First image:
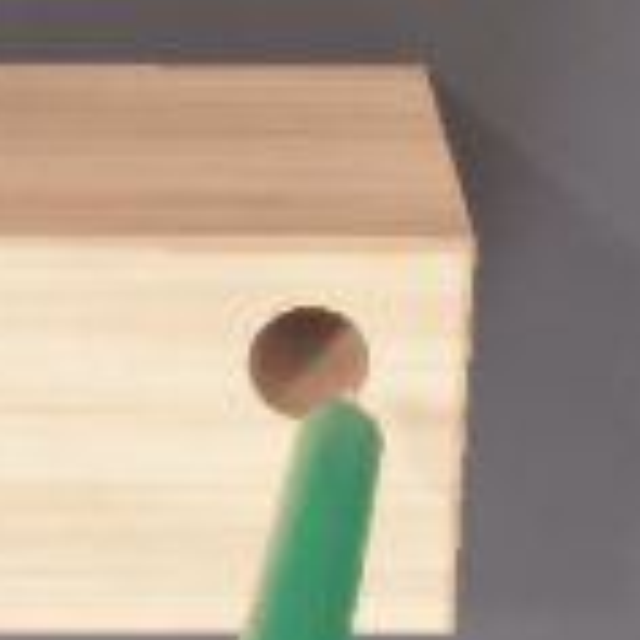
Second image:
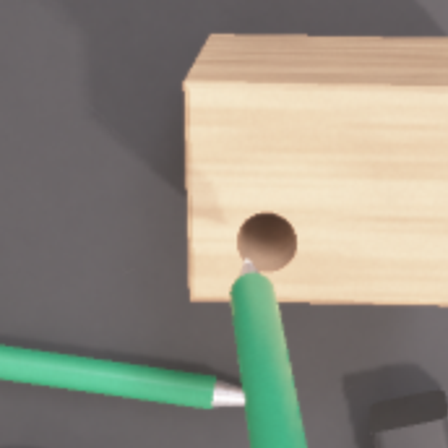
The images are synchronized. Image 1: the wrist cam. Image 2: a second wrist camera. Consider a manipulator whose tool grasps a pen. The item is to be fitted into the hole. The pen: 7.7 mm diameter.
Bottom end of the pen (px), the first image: (349, 395)
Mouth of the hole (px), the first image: (308, 363)
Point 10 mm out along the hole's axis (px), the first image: (314, 405)
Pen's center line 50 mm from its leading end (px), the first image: (306, 592)
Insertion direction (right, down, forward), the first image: [-0.02, -0.49, 0.87]
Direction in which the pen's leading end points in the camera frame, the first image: [0.10, -0.40, 0.91]
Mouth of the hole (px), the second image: (267, 242)
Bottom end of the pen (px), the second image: (246, 261)
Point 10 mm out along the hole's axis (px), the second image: (264, 258)
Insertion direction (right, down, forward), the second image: [0.02, -0.46, 0.89]
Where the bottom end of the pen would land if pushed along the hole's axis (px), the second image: (250, 245)
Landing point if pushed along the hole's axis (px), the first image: (343, 356)
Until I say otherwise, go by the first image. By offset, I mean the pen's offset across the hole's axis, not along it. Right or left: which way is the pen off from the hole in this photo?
It's off to the right.
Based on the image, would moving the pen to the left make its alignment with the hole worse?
No
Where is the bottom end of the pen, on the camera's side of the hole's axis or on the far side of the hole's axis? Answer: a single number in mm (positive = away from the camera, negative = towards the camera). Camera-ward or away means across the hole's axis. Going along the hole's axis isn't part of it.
-0.2
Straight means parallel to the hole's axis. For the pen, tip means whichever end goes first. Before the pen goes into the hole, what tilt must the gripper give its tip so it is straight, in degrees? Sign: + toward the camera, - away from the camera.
+6°
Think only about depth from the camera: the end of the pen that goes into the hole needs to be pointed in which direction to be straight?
Toward the camera
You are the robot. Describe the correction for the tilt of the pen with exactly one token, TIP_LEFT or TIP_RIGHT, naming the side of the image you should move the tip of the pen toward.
TIP_LEFT
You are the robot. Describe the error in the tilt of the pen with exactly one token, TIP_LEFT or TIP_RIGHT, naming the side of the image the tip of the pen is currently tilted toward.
TIP_RIGHT
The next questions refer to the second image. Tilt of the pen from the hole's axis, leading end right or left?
Left
